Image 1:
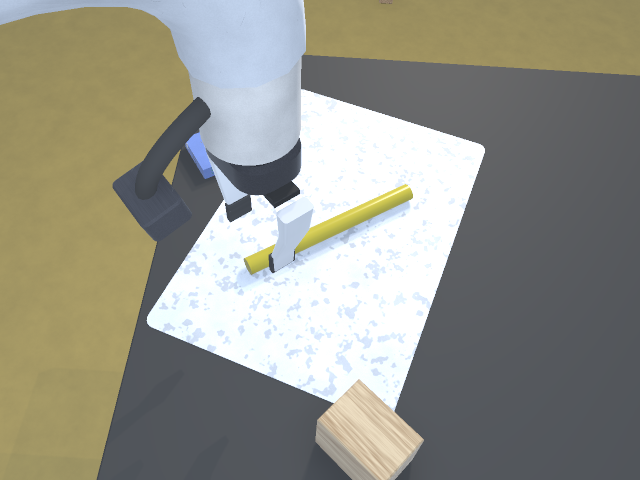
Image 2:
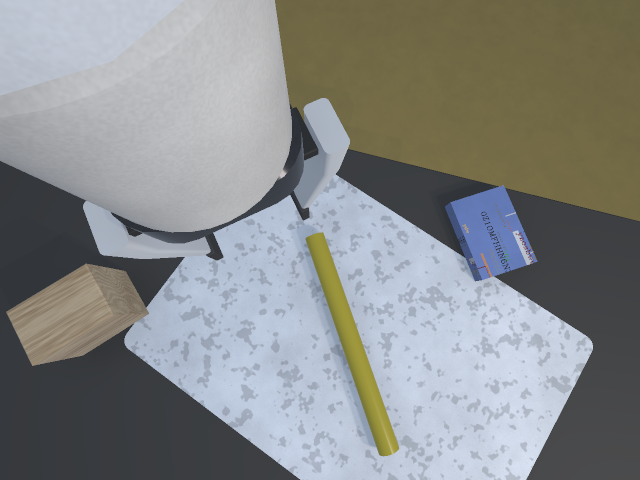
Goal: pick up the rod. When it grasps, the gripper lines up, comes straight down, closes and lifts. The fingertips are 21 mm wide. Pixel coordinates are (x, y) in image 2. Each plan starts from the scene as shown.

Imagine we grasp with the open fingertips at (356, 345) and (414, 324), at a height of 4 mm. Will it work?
No.

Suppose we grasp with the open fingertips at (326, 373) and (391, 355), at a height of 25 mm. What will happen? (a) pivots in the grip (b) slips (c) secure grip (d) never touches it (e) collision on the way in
d

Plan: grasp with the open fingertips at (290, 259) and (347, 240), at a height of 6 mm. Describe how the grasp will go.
It's held firmly, and lifts cleanly.

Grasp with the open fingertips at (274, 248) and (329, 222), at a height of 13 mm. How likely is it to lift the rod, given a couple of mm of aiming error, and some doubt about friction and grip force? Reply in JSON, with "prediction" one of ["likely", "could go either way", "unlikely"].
{"prediction": "could go either way"}

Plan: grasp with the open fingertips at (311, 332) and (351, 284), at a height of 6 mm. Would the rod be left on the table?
No.

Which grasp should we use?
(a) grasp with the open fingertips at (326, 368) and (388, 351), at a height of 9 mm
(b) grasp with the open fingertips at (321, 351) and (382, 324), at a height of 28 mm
(a)
